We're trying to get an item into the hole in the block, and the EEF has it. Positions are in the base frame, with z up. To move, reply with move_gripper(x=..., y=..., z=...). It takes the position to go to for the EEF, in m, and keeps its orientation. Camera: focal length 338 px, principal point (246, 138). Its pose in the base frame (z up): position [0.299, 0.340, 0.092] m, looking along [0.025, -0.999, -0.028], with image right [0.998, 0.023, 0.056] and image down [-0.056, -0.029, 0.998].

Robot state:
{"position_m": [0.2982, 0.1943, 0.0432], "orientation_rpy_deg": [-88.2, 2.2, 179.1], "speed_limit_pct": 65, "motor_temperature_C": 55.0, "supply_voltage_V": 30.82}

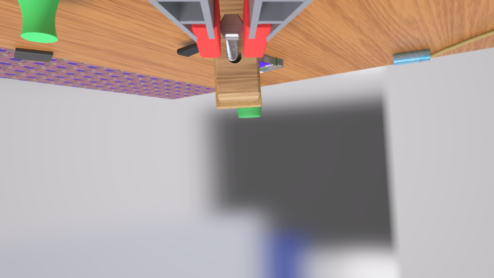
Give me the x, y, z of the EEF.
[0.2982, 0.1943, 0.0432]
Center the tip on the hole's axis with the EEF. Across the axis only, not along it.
move_gripper(x=0.2995, y=0.1943, z=0.0437)
